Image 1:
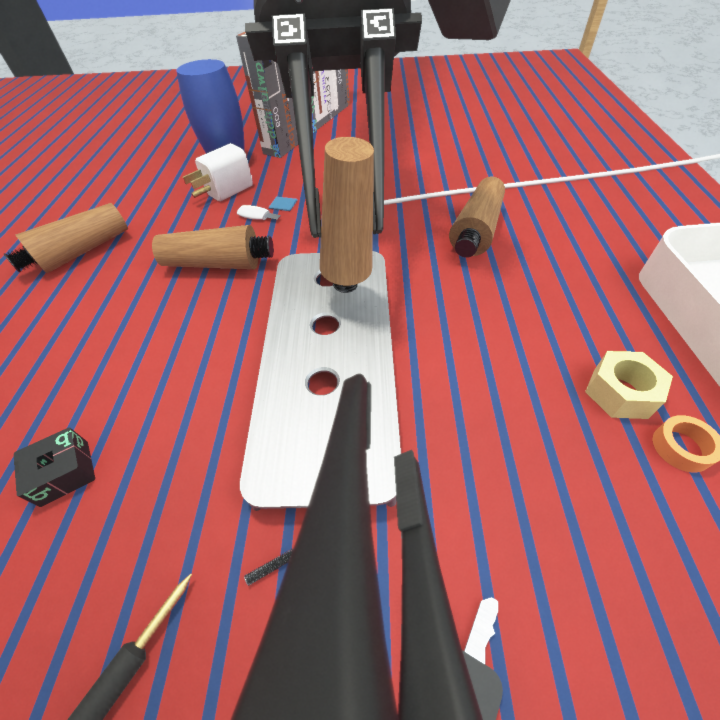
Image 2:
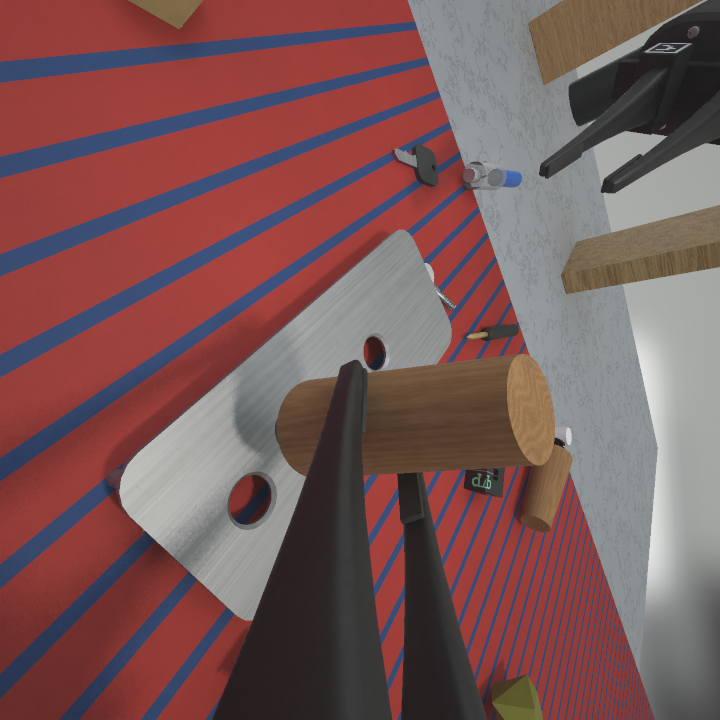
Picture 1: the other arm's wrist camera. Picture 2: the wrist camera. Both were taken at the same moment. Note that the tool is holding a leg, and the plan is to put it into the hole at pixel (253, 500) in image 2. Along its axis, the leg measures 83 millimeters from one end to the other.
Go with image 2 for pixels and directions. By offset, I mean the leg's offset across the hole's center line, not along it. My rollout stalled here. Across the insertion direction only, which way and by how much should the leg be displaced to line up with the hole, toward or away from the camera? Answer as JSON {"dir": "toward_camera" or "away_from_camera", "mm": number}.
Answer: {"dir": "toward_camera", "mm": 1}
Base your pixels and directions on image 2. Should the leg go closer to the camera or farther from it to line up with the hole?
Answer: Closer
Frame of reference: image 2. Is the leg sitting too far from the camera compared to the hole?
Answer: Yes
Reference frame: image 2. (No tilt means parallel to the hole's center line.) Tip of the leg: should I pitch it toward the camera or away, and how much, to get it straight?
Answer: Toward, 3.2°
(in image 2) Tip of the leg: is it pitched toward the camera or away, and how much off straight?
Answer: Away, 3.2°
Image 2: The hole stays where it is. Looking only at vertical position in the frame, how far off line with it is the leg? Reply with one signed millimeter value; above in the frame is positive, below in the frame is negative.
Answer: +25 mm
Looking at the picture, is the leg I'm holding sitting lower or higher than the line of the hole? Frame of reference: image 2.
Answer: higher
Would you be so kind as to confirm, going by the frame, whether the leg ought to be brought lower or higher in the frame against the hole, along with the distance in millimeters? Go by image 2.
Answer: Lower, 25 mm
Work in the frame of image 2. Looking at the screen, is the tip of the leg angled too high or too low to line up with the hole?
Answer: Too low
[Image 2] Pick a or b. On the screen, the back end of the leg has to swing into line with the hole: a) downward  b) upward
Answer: a
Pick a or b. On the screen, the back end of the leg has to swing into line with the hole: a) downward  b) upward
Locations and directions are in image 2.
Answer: a
